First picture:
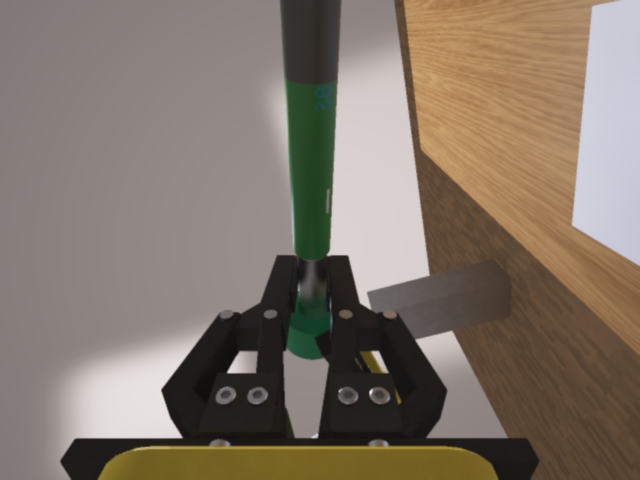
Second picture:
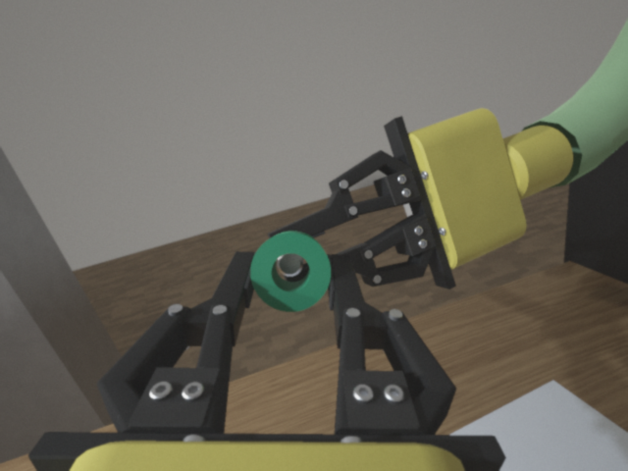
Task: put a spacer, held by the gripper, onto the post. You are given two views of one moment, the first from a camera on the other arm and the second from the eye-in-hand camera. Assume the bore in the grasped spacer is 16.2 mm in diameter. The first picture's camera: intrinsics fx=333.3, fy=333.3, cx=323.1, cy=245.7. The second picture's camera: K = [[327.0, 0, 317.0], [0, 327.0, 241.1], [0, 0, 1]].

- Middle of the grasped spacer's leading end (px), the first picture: [313, 305]
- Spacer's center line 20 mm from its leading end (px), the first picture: [312, 329]
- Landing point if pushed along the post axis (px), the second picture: [293, 264]
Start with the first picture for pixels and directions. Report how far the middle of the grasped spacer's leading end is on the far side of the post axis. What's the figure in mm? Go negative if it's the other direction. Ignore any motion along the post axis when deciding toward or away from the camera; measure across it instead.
-1.5
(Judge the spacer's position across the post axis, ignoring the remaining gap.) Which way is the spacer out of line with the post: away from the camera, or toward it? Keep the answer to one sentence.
It is out of line toward the camera.
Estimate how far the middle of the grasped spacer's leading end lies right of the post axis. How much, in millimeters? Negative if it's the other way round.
+0.7
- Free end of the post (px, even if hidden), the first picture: [312, 300]
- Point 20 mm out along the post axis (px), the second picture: [286, 272]
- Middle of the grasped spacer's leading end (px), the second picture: [292, 265]
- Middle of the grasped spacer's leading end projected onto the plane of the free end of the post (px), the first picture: [313, 302]
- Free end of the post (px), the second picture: [289, 264]
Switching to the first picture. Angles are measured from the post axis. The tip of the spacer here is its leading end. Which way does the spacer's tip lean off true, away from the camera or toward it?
Away
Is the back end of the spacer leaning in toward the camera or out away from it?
toward
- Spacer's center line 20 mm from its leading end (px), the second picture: [291, 272]
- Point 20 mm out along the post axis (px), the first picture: [312, 323]
